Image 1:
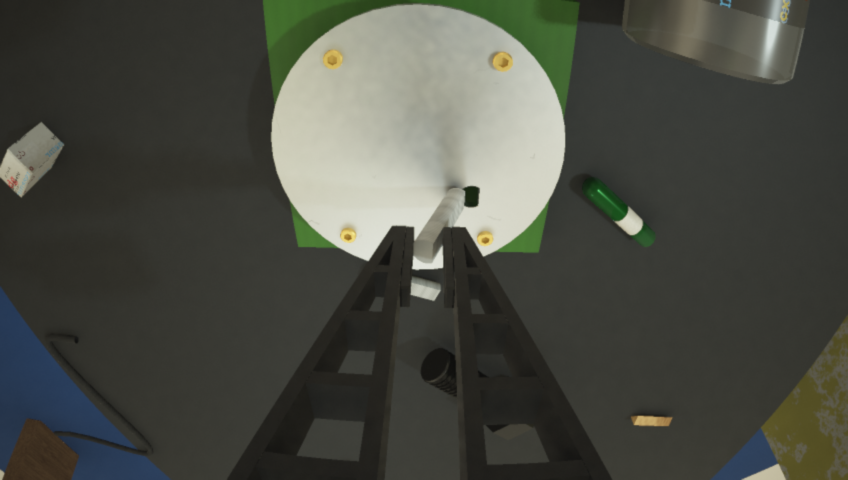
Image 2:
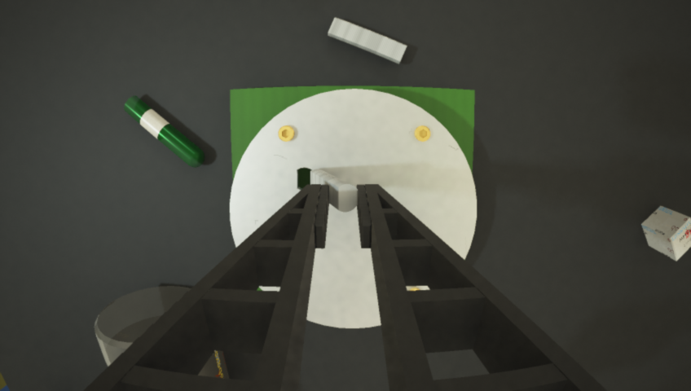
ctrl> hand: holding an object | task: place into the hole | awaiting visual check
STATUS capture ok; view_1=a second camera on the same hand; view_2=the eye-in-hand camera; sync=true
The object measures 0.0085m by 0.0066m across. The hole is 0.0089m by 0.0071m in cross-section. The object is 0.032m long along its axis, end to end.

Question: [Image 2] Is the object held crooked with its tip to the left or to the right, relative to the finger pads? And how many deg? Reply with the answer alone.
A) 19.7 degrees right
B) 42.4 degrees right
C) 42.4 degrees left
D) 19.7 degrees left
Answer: D

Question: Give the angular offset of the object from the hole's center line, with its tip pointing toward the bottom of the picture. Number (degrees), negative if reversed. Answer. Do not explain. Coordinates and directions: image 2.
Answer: -0.6

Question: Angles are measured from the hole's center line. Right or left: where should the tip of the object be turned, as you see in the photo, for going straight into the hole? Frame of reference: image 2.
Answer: right

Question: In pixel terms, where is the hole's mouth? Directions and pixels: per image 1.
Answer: (471, 197)

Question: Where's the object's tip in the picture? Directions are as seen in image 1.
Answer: (457, 198)

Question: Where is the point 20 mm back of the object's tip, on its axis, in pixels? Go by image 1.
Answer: (438, 230)

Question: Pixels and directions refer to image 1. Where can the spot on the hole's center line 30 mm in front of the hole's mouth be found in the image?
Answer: (477, 251)

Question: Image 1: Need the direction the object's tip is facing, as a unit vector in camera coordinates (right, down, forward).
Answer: [0.36, -0.55, 0.75]

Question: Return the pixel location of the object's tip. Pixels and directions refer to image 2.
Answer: (316, 180)

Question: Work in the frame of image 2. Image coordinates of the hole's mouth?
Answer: (304, 179)

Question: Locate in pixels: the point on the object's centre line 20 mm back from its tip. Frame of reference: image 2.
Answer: (333, 190)

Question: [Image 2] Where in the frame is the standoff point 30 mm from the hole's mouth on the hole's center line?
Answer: (294, 195)

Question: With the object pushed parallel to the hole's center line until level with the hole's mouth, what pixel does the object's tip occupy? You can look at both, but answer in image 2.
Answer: (317, 179)

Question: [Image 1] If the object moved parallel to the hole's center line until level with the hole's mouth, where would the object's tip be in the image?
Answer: (457, 196)

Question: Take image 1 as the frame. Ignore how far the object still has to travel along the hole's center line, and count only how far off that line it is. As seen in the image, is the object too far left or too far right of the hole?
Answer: Too far left

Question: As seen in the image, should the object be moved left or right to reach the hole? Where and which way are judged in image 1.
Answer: Right
